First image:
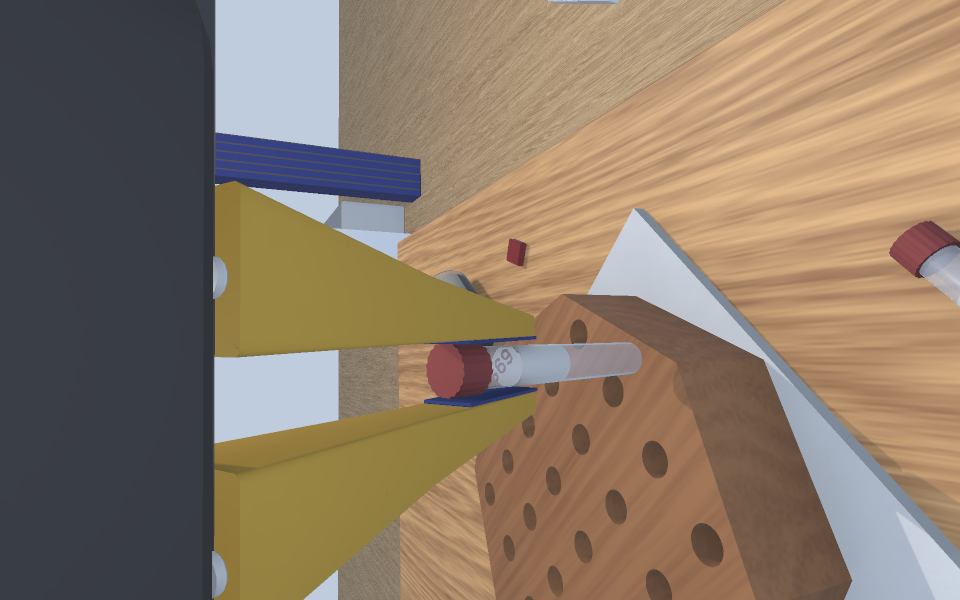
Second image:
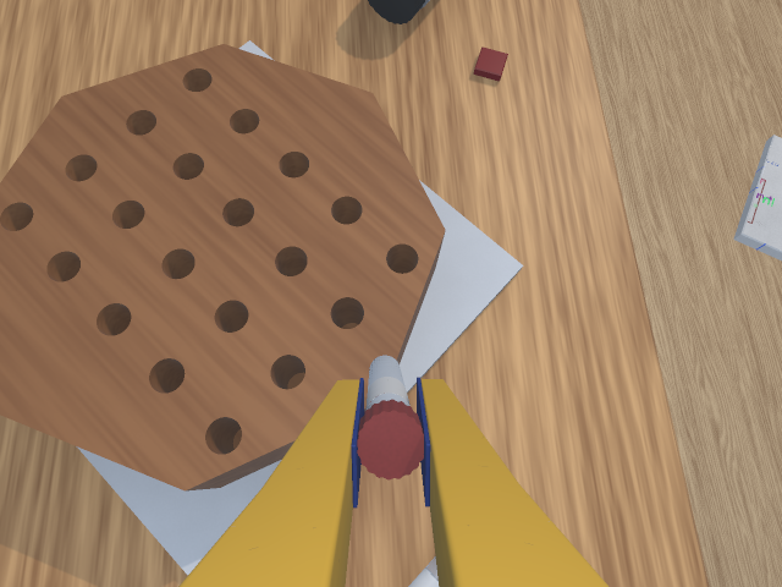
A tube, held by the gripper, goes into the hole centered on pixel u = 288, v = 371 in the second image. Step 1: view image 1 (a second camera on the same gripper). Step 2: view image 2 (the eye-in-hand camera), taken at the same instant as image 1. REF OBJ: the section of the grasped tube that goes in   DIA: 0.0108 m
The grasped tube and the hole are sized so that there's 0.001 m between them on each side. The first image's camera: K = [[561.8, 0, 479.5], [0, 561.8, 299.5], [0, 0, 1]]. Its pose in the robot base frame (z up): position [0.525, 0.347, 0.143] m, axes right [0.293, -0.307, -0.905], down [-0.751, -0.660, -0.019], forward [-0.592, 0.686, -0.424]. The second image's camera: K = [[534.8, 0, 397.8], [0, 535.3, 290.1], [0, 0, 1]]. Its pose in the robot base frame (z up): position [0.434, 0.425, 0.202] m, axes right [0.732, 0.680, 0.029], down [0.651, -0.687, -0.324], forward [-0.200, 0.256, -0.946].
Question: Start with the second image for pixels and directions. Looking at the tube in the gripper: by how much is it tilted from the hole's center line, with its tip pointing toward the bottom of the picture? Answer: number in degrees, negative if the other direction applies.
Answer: -20

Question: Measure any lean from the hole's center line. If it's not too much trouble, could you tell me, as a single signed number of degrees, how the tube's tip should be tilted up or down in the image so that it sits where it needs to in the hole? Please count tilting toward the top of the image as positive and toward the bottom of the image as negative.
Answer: -20°

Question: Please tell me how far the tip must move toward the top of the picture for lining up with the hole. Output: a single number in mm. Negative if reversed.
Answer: 1

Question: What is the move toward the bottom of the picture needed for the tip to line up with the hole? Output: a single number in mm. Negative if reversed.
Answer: -1

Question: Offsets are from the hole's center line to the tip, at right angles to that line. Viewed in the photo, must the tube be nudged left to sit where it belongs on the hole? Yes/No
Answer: Yes

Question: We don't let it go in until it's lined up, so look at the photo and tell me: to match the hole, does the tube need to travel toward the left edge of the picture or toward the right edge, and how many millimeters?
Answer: Toward the left edge, 36 mm

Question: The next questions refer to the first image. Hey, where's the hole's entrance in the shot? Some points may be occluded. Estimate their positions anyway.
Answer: [654, 459]

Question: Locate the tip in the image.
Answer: [629, 358]

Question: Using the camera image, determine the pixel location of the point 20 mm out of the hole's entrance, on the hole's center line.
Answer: [608, 465]

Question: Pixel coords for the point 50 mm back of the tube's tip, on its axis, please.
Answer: [536, 364]

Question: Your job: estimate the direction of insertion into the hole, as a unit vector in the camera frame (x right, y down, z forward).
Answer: [0.91, 0.02, 0.42]

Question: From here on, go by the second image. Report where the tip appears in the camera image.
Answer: [384, 370]

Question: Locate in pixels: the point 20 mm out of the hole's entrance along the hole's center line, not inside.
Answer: [278, 361]

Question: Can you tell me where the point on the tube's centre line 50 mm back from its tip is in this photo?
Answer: [387, 403]

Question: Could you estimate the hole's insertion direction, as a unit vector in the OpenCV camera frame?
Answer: [-0.03, 0.32, 0.95]

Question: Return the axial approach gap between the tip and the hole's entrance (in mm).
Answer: 12 mm

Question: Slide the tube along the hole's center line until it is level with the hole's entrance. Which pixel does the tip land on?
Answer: [384, 376]

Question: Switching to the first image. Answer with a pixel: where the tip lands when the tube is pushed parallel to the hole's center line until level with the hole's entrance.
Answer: [657, 357]
